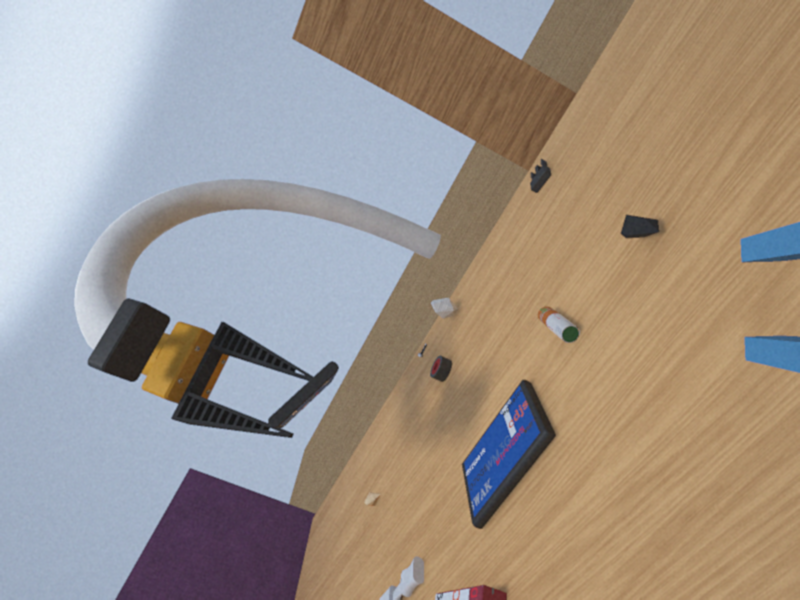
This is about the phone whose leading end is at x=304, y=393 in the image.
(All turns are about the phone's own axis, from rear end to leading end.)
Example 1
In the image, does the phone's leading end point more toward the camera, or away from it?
Toward

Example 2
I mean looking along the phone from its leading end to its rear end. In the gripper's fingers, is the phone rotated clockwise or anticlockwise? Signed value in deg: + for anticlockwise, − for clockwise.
-24.6

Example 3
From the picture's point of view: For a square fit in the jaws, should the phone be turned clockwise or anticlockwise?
Anticlockwise
